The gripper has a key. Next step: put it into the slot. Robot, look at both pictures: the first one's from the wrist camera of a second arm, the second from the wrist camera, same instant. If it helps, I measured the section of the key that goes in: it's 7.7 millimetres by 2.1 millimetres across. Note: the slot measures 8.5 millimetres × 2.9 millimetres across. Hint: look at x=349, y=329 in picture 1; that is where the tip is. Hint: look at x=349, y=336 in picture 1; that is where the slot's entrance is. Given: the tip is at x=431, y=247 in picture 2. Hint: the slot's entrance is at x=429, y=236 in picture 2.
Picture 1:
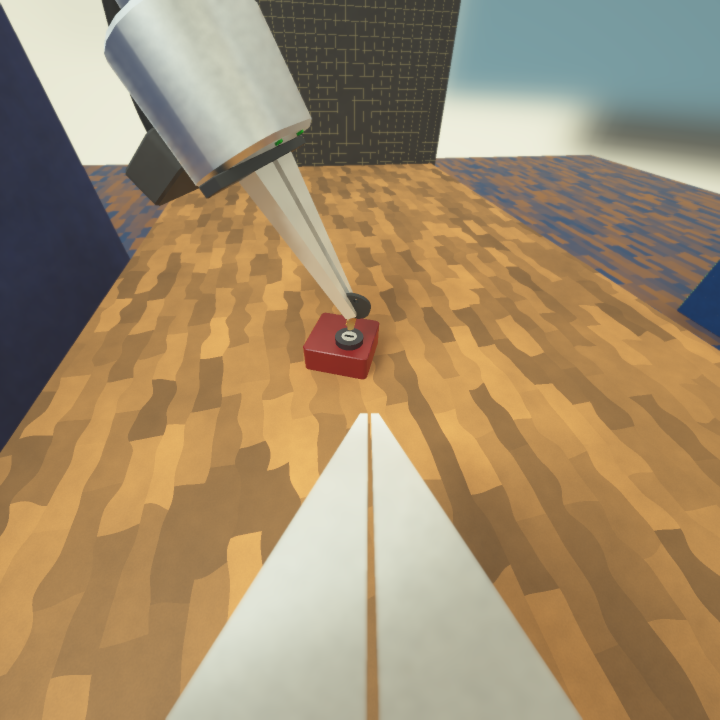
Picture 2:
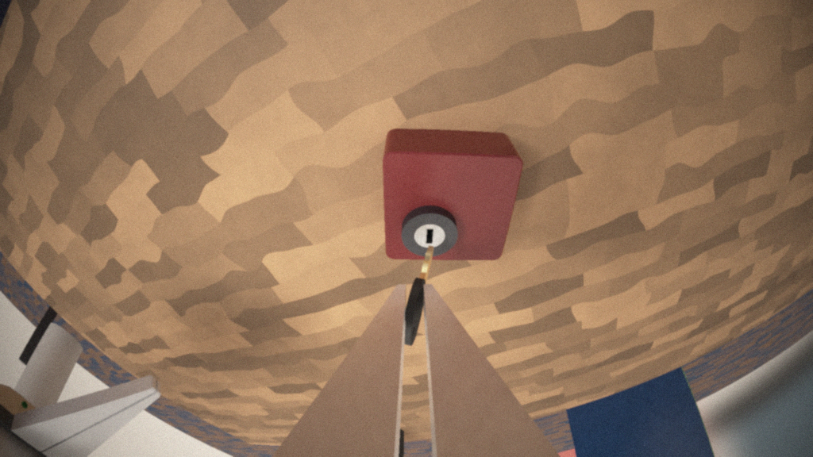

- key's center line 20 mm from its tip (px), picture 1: x=352, y=314
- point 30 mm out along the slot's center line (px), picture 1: x=349, y=308
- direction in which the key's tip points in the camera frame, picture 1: [-0.18, 0.50, 0.85]
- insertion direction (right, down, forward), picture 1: [-0.02, 0.72, 0.69]
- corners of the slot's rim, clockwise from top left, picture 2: x=426, y=228, x=433, y=228, x=432, y=243, x=425, y=243
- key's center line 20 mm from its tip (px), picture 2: x=420, y=287
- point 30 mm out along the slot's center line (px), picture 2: x=432, y=286
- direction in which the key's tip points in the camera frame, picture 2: [0.24, -0.76, 0.60]
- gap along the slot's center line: 7.6 mm
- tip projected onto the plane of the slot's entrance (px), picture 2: x=430, y=235
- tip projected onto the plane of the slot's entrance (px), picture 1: x=349, y=335

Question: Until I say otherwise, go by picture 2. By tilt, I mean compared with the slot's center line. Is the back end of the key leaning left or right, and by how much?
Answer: Left, 14°

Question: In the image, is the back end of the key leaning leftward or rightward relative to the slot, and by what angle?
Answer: Leftward, 14°

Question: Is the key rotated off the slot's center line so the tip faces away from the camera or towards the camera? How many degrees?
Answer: 12° towards

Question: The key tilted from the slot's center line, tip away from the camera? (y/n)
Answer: no
